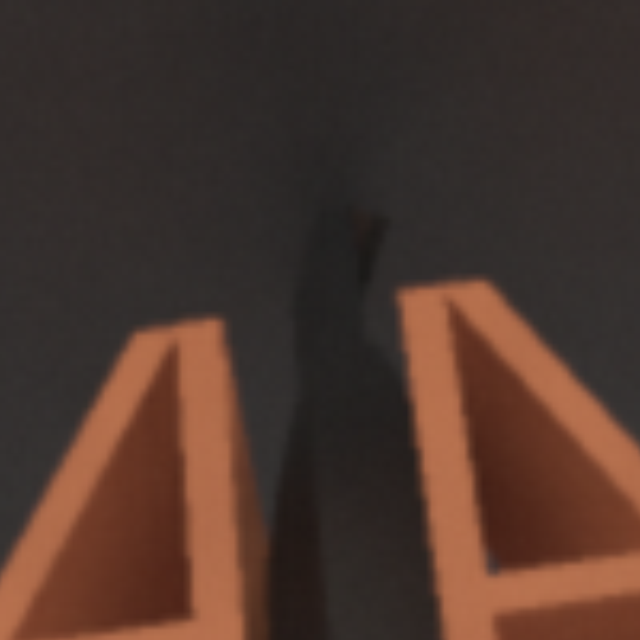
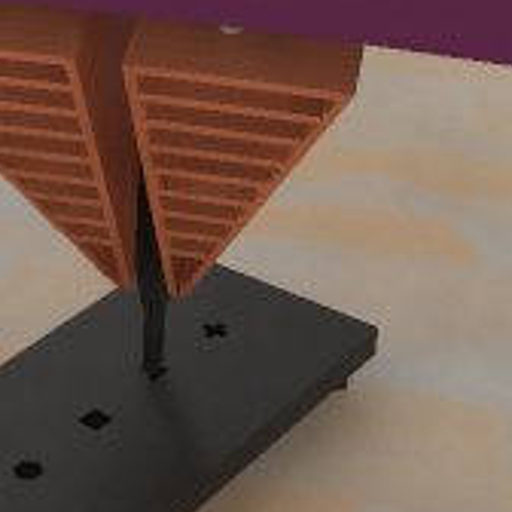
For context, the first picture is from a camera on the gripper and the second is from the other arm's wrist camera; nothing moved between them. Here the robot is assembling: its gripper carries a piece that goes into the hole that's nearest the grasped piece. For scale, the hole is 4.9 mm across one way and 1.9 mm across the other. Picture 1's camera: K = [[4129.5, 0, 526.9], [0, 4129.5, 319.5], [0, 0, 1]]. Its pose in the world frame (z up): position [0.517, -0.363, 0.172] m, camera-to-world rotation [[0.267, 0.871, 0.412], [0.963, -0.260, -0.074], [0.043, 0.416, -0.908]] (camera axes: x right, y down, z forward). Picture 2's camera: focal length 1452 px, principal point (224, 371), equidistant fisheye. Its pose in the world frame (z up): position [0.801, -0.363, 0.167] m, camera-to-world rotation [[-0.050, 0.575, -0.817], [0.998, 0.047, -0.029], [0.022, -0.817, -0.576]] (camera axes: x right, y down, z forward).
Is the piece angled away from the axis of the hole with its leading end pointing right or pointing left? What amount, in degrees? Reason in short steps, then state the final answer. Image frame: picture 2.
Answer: Leading end at (152, 366)
20 mm back along its center line: (156, 273)
If it were straight, that would be at (152, 273)
The difference has a component of 4.6 px right
At about 5.67 px/mm, that's 4.6 / 5.67 = 0.8 mm
Its rear end leans asin(0.8 / 20) = 2° that way, so its leading end points left
Answer: Left, 2 degrees

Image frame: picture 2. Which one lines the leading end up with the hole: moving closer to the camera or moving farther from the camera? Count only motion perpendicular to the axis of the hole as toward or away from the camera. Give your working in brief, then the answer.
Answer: Picture 2: leading end at (152, 366), hole at (157, 373)
Picture 1: leading end at (321, 258), hole at (352, 264)
Let g be the gap along the axis, d the offset away from picture 2's camera, and s the offset to the right in picture 2
s ≈ -1.0 mm
In picture 2 it looks 1.2 mm out along the axis: 0.82 g + 0.58 d = 1.2
In picture 1 it looks -0.3 mm out along the axis: 0.4 g - 0.85 d - 0.33 s = -0.3
Solving: g = 0.7 mm, d = 1.1 mm
Answer: Closer

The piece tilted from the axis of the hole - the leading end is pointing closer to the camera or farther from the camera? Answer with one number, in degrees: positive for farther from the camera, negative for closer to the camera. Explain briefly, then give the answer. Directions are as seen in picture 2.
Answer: Leading end at (152, 366)
20 mm back along its center line: (156, 273)
If it were straight, that would be at (152, 273)
The difference has a component of 0.1 px farther from the camera
At about 2.97 px/mm, that's 0.1 / 2.97 = 0.0 mm
Its rear end leans asin(0.0 / 20) = 0° that way
Answer: 0

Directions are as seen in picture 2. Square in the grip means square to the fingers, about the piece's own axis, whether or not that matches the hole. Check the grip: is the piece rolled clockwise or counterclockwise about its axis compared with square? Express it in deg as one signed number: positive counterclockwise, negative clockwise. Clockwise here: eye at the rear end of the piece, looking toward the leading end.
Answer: -23

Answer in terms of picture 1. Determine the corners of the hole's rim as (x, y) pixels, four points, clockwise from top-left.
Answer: (347, 207), (390, 219), (357, 320), (314, 309)

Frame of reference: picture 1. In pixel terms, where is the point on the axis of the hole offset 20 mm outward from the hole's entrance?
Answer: (354, 478)

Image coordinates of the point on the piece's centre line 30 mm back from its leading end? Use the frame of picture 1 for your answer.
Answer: (351, 587)

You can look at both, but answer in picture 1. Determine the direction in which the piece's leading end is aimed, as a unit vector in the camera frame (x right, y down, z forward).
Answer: [-0.08, -0.40, 0.91]

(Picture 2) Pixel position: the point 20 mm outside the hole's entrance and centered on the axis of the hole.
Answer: (157, 279)

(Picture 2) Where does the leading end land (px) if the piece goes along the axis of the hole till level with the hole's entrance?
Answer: (152, 370)

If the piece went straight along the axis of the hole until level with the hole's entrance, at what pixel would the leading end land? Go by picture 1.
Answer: (321, 251)
